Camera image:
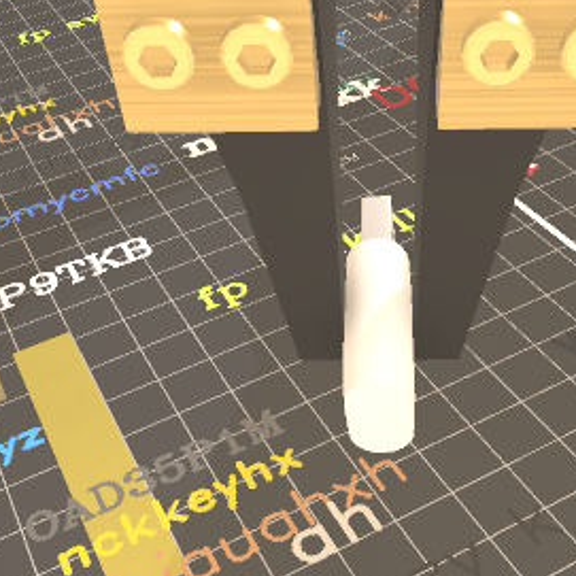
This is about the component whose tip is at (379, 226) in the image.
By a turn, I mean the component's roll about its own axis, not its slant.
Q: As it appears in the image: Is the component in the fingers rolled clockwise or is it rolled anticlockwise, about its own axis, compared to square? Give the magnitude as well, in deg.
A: 5° anticlockwise
